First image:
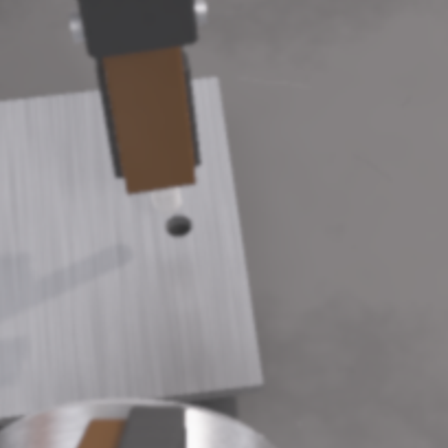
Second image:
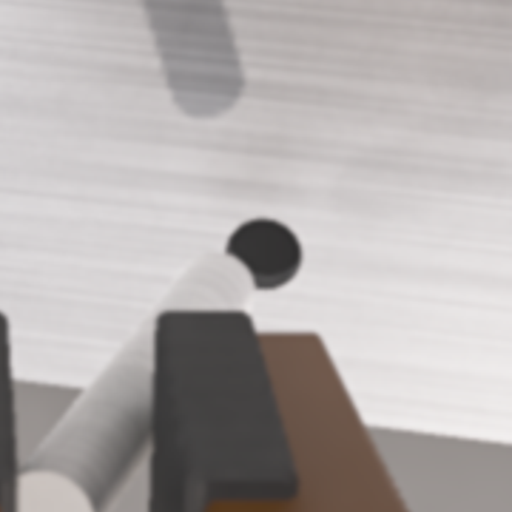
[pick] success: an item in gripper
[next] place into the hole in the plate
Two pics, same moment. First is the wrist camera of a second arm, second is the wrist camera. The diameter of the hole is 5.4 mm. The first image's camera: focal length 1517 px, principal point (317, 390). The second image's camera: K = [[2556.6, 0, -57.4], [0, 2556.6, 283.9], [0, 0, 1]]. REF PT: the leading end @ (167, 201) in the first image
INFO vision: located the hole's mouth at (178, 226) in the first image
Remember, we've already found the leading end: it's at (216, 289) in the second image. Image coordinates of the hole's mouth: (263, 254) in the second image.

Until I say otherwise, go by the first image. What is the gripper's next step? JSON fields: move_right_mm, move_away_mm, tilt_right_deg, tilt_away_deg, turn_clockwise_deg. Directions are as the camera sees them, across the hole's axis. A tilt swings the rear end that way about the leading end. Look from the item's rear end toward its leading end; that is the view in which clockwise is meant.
{"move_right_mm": 1.5, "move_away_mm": 2.2, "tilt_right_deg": 2, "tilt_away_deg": 7, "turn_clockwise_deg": 0}
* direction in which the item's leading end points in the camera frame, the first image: [0.02, 0.37, 0.93]
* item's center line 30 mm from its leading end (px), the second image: (89, 459)
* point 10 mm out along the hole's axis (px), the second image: (249, 308)
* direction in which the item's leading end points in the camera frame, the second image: [0.33, -0.31, 0.89]
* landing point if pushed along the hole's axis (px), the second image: (233, 230)
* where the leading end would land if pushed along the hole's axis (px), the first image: (172, 236)

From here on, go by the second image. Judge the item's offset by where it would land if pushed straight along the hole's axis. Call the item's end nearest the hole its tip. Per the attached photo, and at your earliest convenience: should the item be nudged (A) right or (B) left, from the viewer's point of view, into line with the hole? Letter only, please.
A

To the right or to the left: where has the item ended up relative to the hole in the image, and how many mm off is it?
To the left, 2.4 mm
